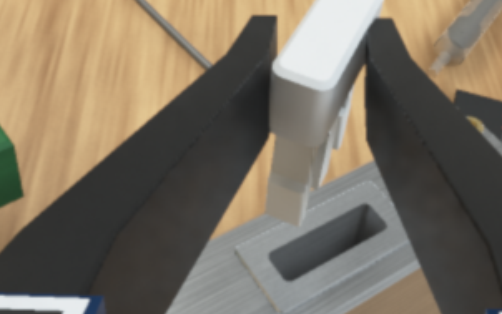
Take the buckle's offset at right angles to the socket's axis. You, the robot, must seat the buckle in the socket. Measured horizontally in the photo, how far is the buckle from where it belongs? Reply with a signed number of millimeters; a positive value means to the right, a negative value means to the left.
-7.6 mm
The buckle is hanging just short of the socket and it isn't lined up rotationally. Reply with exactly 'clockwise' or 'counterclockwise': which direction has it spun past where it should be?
counterclockwise
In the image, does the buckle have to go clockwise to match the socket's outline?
Yes.
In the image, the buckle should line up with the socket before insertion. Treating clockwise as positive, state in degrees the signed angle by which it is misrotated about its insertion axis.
-33°
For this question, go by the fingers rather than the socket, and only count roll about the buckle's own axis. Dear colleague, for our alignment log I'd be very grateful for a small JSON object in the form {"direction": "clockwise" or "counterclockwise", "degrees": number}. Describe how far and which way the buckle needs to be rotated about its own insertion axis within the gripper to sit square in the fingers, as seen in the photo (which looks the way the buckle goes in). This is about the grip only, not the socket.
{"direction": "counterclockwise", "degrees": 19}
